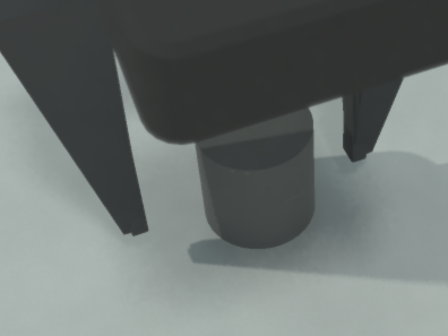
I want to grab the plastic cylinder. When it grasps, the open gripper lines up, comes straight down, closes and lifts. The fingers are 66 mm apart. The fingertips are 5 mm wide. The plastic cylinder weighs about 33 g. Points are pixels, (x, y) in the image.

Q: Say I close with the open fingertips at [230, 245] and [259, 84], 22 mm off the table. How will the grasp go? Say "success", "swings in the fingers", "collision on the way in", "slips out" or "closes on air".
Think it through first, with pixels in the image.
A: Way in: clear.
The fingers overlap it by 15 mm from their tips.
Width at the pads: 35 mm
Once gripped, the pads press on it head-on.
Weight: about 33 g
Center of mass: [256, 166], 3 mm horizontally from the middle of where it's gripped
The pads can hold that.
Answer: success
